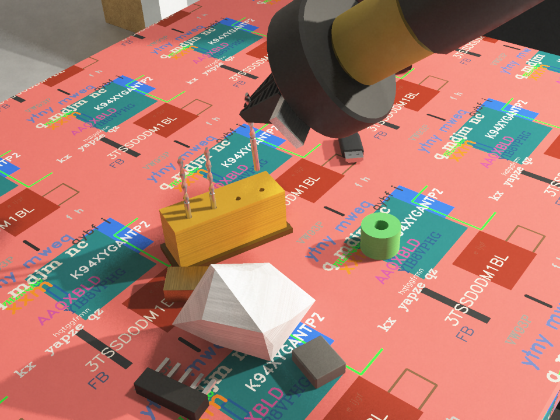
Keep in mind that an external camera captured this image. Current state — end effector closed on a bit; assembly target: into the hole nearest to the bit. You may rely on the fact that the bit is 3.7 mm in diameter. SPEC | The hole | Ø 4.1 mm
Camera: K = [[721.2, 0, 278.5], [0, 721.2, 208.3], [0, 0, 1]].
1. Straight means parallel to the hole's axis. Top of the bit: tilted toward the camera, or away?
Toward

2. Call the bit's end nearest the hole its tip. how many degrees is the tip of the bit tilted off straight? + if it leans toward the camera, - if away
-8°

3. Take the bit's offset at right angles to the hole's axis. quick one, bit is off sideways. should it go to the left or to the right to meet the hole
to the right

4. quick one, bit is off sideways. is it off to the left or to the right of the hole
to the left

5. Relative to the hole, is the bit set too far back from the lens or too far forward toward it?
Too far forward toward the lens, 2.3 mm.

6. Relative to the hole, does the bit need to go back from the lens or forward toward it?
Back from the lens, 2.3 mm.

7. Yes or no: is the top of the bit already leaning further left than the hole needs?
yes
